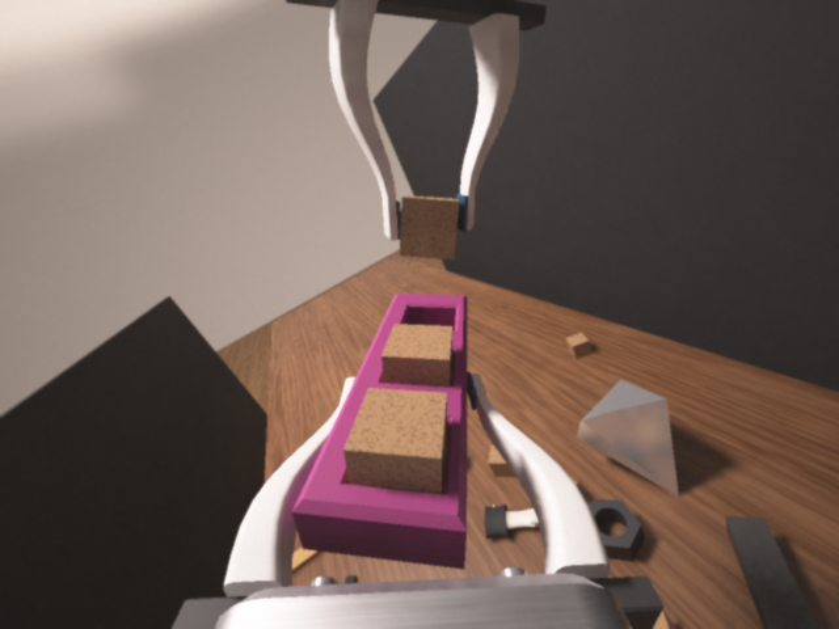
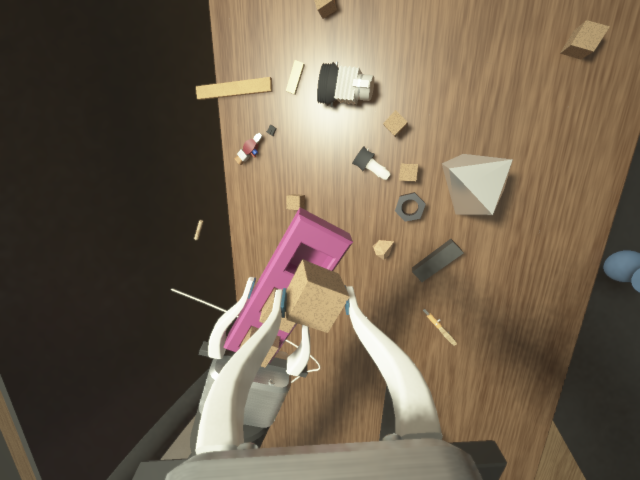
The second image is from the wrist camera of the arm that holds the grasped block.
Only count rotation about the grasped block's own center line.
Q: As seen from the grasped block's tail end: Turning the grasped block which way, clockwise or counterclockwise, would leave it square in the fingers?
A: Counterclockwise

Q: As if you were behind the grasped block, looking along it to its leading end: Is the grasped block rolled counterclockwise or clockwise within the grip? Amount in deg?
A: Clockwise, 28.8°

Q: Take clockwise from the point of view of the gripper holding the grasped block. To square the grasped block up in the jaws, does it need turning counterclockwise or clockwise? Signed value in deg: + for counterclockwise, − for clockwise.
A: 28.8
